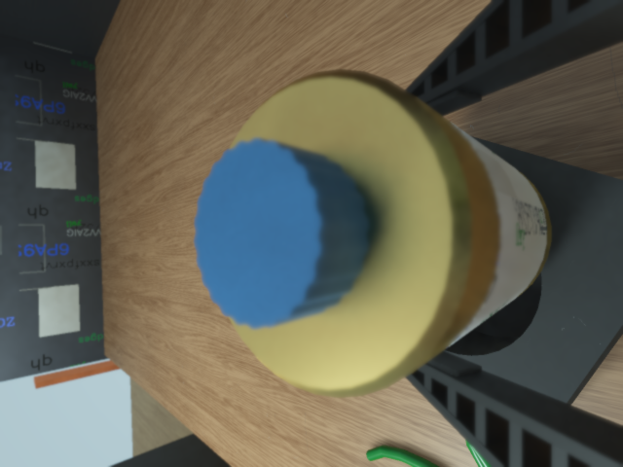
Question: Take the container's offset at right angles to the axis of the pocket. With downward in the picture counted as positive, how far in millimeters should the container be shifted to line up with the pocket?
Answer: +16 mm

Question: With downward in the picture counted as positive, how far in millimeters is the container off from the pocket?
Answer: -16 mm

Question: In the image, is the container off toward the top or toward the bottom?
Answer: Top

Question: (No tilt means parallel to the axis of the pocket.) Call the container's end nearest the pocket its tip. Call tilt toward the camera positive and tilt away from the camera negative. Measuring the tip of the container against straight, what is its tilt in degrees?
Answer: -10°

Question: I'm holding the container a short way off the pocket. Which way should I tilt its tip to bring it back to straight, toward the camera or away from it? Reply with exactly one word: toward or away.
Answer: toward

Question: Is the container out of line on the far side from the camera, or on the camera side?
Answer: On the camera side, 12 mm.

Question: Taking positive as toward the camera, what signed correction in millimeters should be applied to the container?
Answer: -12 mm
